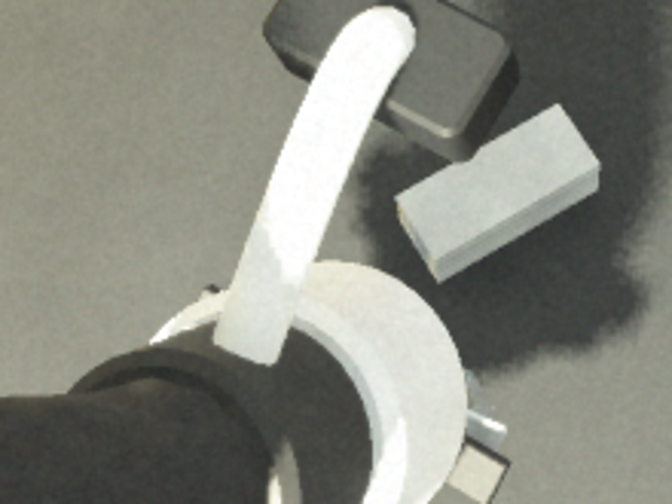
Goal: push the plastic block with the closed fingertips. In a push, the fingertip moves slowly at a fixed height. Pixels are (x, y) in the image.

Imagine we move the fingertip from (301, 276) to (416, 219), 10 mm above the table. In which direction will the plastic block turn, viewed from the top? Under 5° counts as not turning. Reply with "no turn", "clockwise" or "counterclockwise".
no turn
